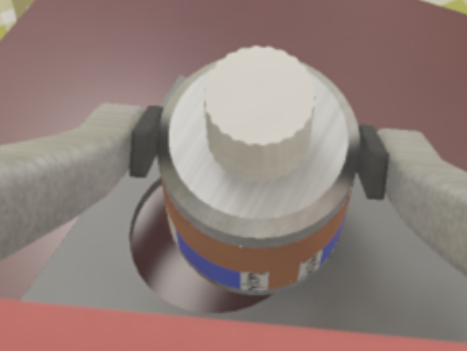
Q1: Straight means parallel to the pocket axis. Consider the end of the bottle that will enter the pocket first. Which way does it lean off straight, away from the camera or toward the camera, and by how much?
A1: Away from the camera, 10°
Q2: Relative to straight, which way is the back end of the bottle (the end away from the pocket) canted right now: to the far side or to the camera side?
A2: Camera side
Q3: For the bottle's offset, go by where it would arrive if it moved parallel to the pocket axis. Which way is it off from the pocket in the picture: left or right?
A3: Right
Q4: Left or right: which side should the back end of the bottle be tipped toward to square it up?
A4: Left
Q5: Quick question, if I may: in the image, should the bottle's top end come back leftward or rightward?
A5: It should come back 3° leftward.
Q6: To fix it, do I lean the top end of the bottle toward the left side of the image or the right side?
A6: Left side
